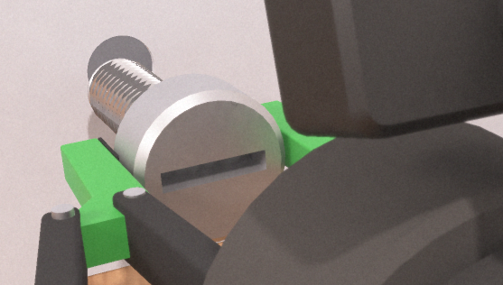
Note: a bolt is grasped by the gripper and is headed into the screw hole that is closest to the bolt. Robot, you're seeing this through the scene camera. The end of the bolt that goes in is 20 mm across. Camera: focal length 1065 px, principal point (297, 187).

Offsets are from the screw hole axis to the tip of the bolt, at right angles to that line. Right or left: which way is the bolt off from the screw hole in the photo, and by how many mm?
Left, 4.7 mm

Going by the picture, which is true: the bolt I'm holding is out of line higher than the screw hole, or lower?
lower

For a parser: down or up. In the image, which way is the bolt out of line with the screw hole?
down
